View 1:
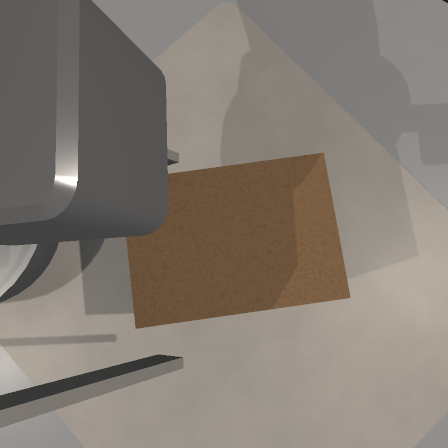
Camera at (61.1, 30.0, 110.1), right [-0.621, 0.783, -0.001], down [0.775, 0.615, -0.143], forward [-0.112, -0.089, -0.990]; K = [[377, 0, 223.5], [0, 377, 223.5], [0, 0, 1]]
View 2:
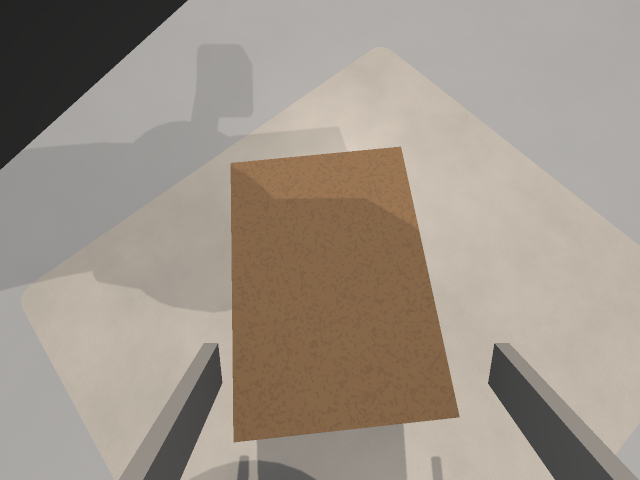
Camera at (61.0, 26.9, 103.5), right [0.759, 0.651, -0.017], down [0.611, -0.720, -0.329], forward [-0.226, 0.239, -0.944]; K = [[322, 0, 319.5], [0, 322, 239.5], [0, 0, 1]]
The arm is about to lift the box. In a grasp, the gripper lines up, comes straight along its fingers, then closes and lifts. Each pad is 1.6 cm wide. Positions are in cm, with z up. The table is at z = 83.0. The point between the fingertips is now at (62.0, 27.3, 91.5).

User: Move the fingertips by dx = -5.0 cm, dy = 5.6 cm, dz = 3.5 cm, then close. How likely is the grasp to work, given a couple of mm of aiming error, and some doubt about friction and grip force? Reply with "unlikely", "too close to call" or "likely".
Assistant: unlikely

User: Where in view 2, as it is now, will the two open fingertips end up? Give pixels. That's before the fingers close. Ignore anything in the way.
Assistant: (206, 116) and (496, 113)

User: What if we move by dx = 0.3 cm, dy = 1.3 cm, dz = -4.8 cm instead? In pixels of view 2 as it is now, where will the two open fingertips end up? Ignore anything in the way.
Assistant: (273, 341) and (461, 341)

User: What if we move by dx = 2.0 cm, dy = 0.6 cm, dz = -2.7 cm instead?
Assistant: (284, 381) and (508, 381)

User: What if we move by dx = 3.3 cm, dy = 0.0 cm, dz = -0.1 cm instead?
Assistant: (290, 430) and (576, 431)
